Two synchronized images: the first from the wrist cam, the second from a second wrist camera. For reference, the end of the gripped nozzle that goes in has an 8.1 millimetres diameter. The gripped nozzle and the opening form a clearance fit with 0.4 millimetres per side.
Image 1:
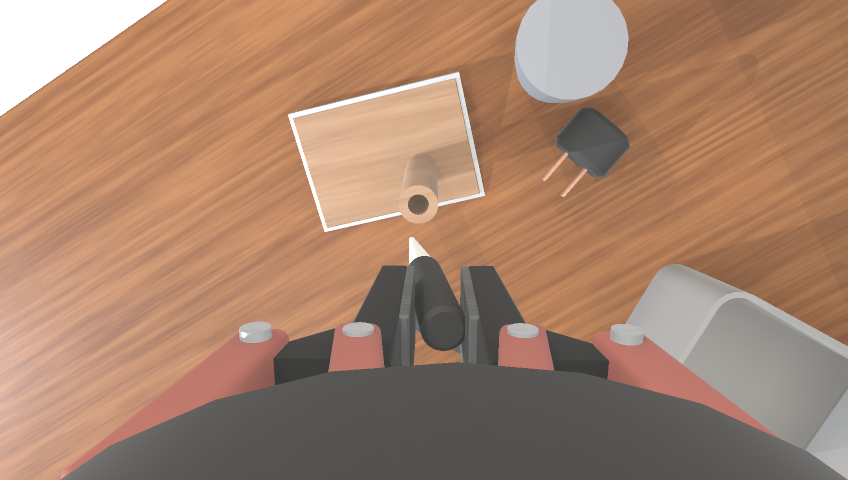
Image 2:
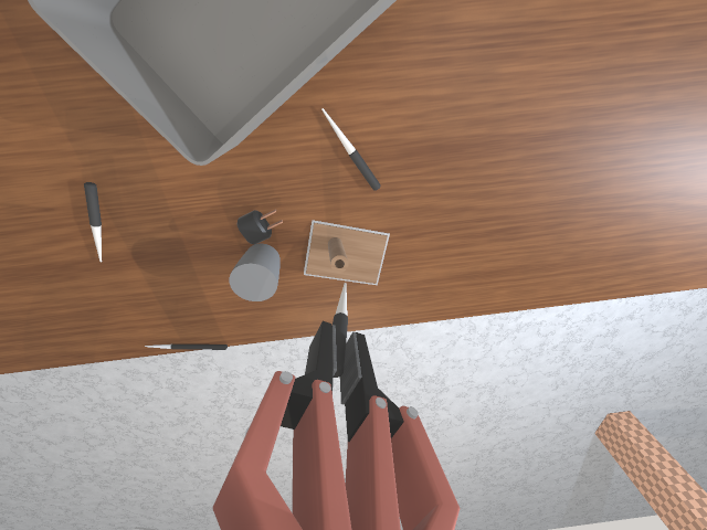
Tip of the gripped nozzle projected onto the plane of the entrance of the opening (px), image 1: (415, 203)
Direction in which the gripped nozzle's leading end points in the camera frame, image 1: [-0.09, -0.21, 0.97]
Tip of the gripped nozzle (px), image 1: (411, 239)
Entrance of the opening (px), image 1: (418, 204)
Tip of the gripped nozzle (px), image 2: (345, 283)
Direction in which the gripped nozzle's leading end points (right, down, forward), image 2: [0.03, -0.41, 0.91]
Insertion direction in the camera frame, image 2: [-0.12, -0.33, 0.94]
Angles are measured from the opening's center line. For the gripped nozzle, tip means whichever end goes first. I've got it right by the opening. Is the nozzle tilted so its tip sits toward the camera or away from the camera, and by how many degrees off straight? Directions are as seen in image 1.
Tip away from the camera, 9°
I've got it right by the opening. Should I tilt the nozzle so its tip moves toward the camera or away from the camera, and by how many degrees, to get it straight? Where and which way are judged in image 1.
Tip toward the camera, 9°
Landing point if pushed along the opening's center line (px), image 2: (340, 264)
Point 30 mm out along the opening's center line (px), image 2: (342, 275)
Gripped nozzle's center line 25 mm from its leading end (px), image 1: (417, 254)
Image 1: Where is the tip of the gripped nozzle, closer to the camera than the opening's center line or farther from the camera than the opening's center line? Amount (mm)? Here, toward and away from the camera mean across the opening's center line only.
0.2 mm closer
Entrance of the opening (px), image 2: (339, 264)
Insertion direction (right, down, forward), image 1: [0.01, -0.34, 0.94]
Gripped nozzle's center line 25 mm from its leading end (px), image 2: (343, 300)
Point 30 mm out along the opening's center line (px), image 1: (416, 226)
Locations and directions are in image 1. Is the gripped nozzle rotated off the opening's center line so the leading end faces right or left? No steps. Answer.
Left
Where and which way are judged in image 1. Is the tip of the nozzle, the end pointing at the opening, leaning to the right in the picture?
No
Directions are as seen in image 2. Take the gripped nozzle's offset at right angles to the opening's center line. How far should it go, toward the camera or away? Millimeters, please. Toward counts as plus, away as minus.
+0.9 mm
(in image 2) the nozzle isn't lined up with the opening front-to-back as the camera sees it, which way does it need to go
forward, toward the camera
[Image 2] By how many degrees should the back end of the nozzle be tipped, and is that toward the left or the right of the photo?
10°, toward the right.
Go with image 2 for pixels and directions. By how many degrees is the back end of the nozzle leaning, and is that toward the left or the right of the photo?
10°, toward the left.
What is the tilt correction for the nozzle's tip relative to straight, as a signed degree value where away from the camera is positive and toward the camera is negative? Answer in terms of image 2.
+3°
